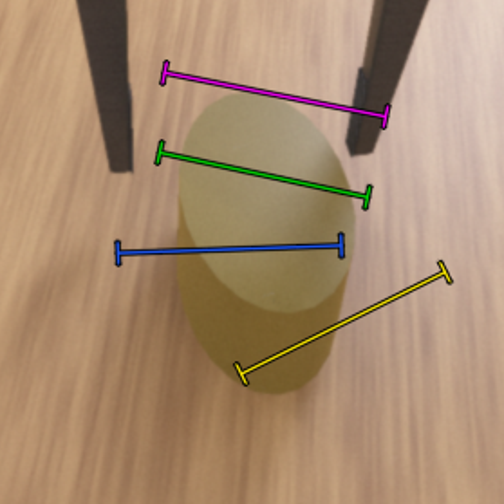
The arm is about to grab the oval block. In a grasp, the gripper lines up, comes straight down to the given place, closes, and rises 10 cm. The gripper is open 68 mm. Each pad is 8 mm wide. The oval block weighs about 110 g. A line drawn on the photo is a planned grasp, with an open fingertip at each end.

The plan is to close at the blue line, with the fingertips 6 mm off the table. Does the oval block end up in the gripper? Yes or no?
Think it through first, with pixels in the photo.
Open fingertips: [118, 253] and [341, 245]
Way in: clear.
The fingers overlap it by 31 mm from their tips.
Width at the pads: 46 mm
Once gripped, the pads press on it about 5° from head-on.
Weight: about 110 g
Center of mass: [260, 235], 6 mm horizontally from the middle of where it's gripped
The pads can hold that.
Answer: Yes
